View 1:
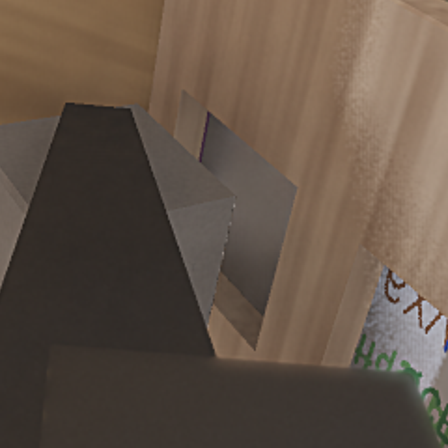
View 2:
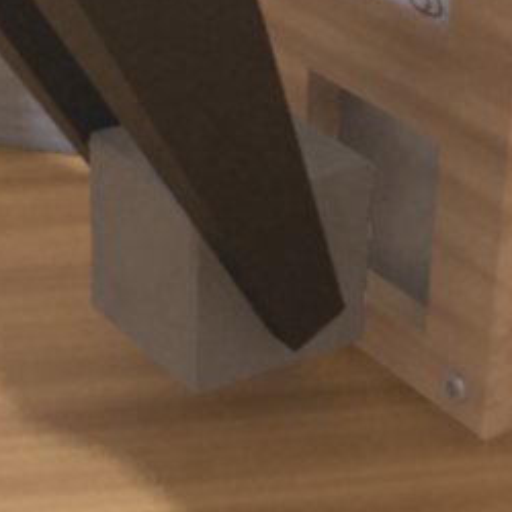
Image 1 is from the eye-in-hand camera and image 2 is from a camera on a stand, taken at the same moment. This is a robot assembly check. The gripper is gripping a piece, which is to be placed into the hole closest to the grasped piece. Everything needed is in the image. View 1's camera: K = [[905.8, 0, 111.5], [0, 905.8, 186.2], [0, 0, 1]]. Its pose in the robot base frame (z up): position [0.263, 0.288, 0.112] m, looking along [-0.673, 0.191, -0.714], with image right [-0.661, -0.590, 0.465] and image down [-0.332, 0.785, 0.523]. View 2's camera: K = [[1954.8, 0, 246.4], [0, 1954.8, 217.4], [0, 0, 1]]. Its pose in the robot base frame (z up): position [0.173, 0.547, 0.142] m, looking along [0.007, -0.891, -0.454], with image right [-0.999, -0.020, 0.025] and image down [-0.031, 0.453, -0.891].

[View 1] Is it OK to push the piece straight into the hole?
Yes. It's lined up and straight, so slide it straight in.

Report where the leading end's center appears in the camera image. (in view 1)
[174, 221]

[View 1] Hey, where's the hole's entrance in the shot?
[217, 217]

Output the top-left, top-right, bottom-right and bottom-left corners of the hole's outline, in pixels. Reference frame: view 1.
[181, 88], [297, 187], [255, 351], [156, 240]

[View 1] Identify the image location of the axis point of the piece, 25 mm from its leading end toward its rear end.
[16, 257]

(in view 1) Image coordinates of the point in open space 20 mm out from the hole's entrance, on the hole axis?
[100, 244]

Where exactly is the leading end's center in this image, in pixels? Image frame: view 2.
[314, 213]

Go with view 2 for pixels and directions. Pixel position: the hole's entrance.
[365, 202]

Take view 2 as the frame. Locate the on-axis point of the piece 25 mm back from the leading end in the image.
[155, 258]

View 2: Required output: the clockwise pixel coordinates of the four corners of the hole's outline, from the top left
[308, 67], [440, 143], [425, 341], [300, 253]

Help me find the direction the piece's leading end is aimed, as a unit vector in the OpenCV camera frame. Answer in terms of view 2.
[0.83, -0.23, 0.50]

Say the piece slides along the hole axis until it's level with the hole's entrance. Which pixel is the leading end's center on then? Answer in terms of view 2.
[361, 199]

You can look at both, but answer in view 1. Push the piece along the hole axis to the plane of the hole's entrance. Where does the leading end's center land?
[218, 211]

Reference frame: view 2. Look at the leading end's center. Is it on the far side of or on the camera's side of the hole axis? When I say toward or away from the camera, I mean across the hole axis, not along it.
far side
